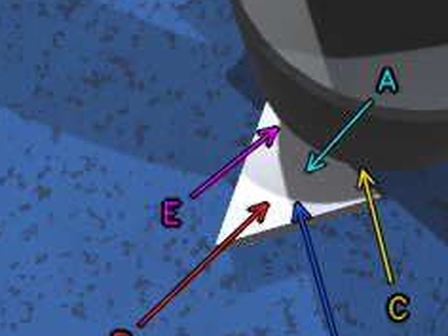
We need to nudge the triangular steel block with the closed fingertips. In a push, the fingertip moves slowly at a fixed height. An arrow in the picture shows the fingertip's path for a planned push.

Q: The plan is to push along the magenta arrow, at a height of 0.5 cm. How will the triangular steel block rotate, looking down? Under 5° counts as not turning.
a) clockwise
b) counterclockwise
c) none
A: a
